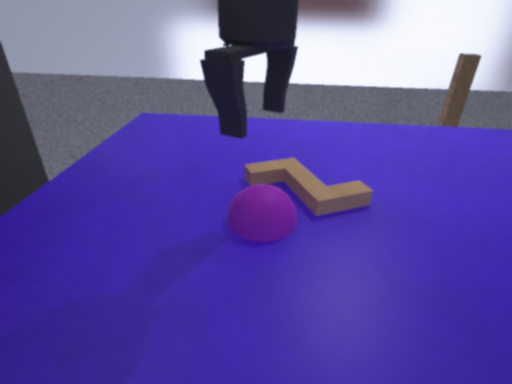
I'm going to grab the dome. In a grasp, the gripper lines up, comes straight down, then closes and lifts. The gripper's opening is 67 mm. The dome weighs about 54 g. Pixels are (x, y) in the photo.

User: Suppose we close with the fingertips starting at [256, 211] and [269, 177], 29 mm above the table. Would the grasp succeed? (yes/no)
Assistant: no
